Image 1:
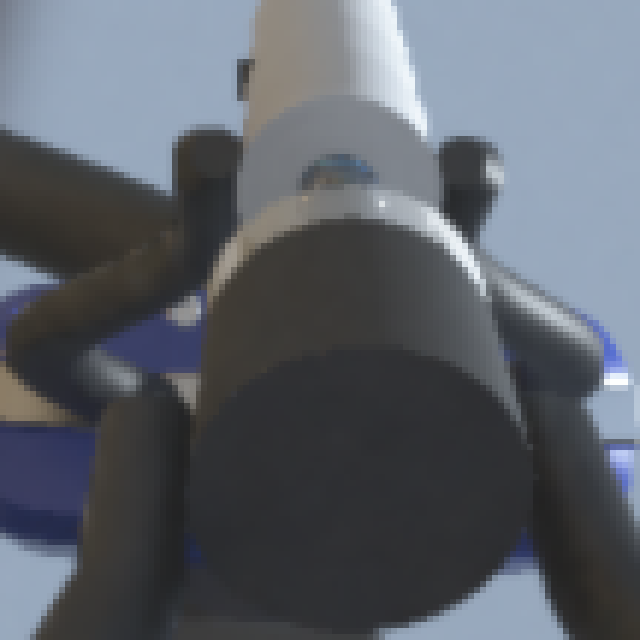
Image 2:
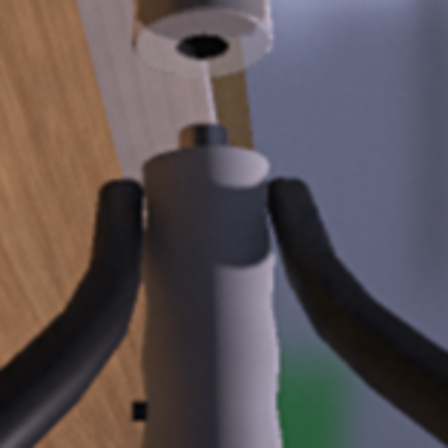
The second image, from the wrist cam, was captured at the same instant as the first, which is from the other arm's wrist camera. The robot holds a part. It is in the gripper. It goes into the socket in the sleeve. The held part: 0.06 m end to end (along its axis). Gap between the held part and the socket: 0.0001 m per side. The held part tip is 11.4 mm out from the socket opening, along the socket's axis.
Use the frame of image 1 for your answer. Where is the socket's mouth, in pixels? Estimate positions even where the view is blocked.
(345, 310)
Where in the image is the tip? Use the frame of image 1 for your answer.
(341, 217)
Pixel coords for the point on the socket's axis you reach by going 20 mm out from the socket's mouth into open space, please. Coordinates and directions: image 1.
(337, 205)
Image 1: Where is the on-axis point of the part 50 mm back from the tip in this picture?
(325, 43)
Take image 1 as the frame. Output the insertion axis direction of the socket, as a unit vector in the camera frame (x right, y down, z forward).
[-0.02, 0.22, -0.97]
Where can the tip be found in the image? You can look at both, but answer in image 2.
(203, 131)
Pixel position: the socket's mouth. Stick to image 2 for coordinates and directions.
(202, 47)
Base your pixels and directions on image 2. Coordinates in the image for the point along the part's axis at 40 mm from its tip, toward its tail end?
(211, 442)
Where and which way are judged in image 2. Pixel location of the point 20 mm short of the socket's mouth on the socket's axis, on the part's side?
(207, 187)
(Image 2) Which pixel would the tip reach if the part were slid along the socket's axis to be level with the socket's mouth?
(200, 55)
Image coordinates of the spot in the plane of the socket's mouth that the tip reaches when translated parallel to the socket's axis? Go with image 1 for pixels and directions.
(346, 280)
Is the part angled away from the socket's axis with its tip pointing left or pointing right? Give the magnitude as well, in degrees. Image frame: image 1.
0 degrees
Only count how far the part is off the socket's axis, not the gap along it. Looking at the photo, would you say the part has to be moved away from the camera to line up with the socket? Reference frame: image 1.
Yes
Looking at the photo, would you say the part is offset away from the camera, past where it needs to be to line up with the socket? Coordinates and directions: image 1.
No
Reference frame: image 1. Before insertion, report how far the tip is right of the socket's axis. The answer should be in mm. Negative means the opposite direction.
0.2
